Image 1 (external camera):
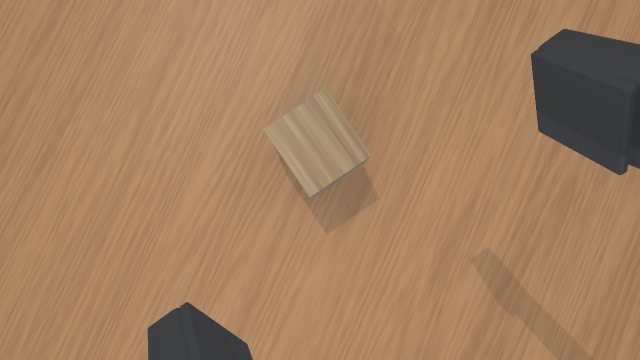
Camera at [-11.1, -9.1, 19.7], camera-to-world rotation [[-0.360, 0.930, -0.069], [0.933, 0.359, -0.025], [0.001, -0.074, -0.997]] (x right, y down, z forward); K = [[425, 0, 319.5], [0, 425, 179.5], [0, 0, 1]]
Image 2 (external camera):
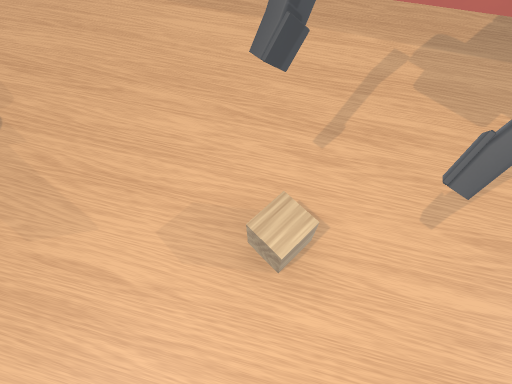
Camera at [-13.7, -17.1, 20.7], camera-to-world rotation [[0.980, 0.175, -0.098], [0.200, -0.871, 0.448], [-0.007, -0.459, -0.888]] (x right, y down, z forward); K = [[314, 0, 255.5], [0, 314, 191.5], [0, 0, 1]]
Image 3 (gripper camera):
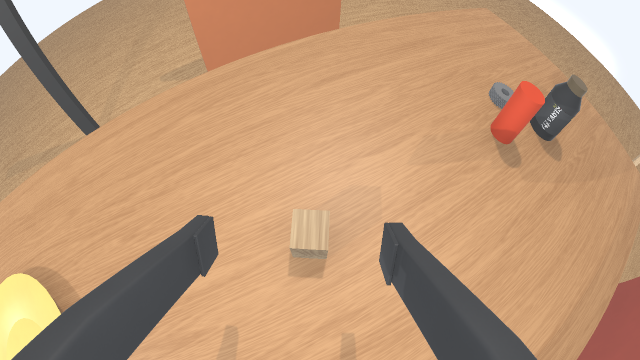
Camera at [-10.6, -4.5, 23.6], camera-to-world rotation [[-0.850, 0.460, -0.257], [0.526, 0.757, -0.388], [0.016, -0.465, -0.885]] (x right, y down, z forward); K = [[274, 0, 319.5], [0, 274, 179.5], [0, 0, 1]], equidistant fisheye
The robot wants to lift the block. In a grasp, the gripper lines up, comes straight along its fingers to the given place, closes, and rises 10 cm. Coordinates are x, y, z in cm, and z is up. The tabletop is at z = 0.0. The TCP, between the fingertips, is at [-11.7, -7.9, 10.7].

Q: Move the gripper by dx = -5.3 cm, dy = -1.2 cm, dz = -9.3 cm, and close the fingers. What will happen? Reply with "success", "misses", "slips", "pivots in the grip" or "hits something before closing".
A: hits something before closing

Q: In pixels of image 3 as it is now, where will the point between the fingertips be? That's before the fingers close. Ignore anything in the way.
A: [350, 226]

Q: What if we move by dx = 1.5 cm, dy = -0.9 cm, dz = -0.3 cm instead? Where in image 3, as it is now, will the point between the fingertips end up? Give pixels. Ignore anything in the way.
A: [262, 242]

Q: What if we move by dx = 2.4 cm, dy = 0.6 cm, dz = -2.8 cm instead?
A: [270, 282]

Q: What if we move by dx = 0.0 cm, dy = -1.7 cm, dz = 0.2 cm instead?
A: [279, 211]

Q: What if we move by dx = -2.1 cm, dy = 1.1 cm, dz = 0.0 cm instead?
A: [345, 238]

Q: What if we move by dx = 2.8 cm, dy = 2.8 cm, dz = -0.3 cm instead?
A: [275, 319]

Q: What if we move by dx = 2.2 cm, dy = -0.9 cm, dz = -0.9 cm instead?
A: [253, 251]

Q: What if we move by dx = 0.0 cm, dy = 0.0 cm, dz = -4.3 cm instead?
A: [301, 258]

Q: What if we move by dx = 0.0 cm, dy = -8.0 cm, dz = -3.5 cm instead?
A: [245, 159]
